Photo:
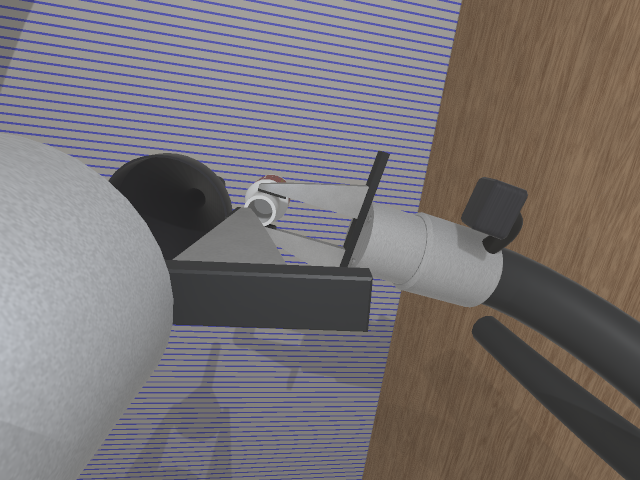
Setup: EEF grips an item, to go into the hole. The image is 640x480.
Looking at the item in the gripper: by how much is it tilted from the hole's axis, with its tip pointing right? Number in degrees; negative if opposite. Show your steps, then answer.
Tip at x=217, y=183
50 mm back along its center line: x=192, y=200
If it were straight, that would be at x=189, y=196
The difference has a component of 2.5 px right
At about 2.26 px/mm, that's 2.5 / 2.26 = 1.1 mm
Its rear end leans asin(1.1 / 50) = 1° that way, so its tip points left
Answer: -1
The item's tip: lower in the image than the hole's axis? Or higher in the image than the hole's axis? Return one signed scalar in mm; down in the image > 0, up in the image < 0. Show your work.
Tip at x=217, y=183, hole at x=259, y=211
Gap along the axis ≈ 29.5 mm
Pushed straight in, it lands at x=228, y=178
Its miss has a component of 32.5 px up in the image
Scale that way ≈ 1.48 px/mm
Offset = 32.5 / 1.48 = 22.0 mm
Answer: -22.0
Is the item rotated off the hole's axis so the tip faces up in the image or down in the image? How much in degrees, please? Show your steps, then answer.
Tip at x=217, y=183
50 mm back along its center line: x=192, y=200
If it were straight, that would be at x=189, y=196
The difference has a component of 3.6 px down in the image
At about 2.23 px/mm, that's 3.6 / 2.23 = 1.6 mm
Its rear end leans asin(1.6 / 50) = 2° that way, so its tip points up in the image
Answer: up, 2°
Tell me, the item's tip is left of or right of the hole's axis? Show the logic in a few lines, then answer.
Tip at x=217, y=183, hole at x=259, y=211
Gap along the axis ≈ 29.5 mm
Pushed straight in, it lands at x=228, y=178
Its miss has a component of 29.4 px left
Scale that way ≈ 1.49 px/mm
Offset = 29.4 / 1.49 = 19.7 mm
Answer: left
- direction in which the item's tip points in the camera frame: [-0.05, -0.30, 0.95]
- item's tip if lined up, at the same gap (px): x=253, y=220
